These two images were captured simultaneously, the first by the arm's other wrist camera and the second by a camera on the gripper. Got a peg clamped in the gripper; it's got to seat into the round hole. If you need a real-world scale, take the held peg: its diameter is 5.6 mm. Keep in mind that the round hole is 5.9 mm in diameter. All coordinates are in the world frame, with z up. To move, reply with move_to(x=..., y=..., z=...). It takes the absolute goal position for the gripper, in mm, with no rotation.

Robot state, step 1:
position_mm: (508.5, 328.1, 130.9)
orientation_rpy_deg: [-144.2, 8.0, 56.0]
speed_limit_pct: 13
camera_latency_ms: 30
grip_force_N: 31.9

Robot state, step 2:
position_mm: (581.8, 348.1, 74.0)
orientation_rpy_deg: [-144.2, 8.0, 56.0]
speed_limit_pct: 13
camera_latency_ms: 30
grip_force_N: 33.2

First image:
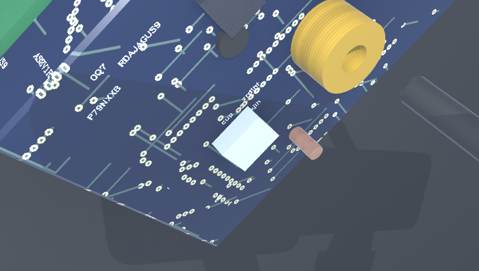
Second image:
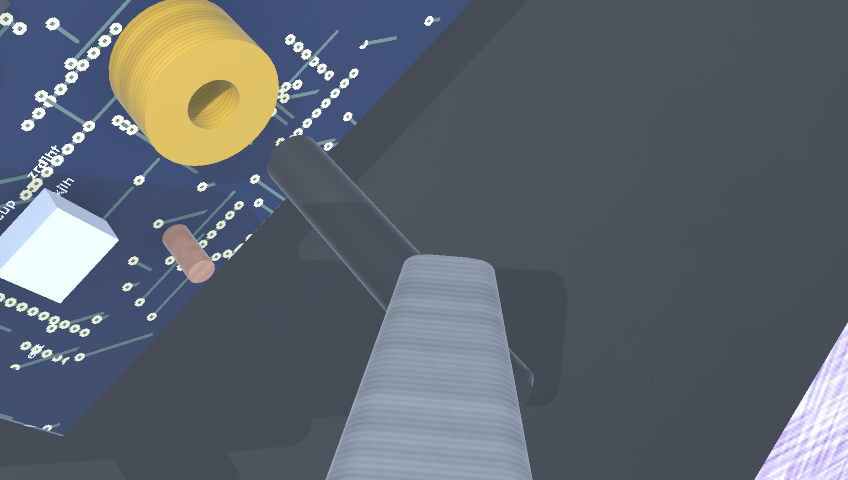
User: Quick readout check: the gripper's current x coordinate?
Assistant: 581.8

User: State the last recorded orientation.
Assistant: [-144.2, 8.0, 56.0]
